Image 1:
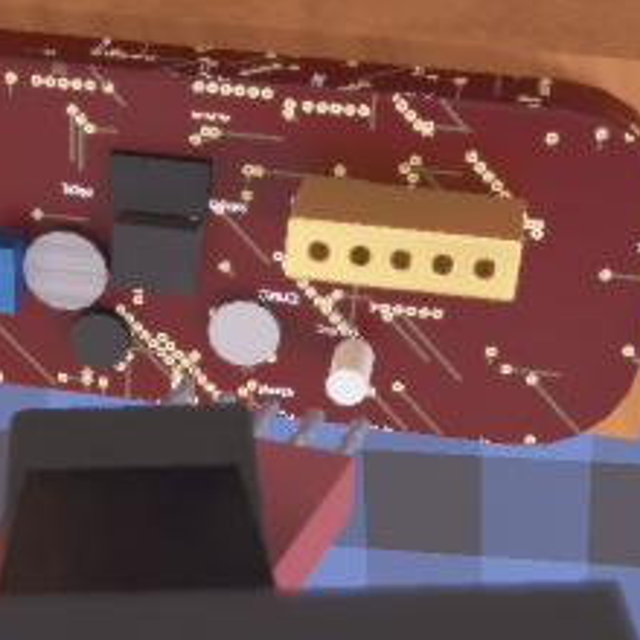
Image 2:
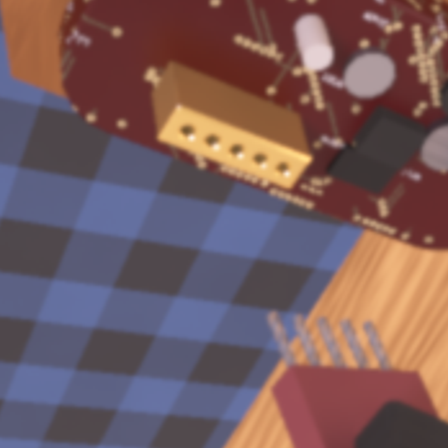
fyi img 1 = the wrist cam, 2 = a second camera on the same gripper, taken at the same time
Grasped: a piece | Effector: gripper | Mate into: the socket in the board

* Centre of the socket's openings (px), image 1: (400, 261)
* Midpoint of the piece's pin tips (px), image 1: (271, 407)
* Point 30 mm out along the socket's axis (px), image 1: (364, 440)
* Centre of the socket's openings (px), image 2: (236, 151)
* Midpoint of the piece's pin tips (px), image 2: (321, 320)
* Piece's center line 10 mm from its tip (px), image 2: (351, 390)
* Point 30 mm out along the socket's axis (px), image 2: (272, 324)
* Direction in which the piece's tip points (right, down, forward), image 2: [-0.32, -0.83, 0.45]
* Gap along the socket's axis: 26.8 mm
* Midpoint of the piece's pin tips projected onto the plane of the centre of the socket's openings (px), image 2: (285, 168)
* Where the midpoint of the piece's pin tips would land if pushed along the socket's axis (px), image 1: (315, 253)
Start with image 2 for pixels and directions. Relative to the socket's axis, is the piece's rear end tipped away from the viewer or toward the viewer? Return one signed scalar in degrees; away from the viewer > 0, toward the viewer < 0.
9.6
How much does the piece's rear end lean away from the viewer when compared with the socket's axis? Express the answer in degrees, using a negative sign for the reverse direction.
9.6
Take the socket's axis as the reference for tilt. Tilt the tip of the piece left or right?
Right
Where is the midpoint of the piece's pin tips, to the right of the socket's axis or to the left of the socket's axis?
Right
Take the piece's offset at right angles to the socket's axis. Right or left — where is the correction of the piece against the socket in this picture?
Left
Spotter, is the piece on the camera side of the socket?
No
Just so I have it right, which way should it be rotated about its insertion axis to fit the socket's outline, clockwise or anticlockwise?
Clockwise
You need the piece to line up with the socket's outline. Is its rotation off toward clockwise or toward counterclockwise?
It's off toward counterclockwise.
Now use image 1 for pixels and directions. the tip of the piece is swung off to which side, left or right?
right
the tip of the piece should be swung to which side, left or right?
left
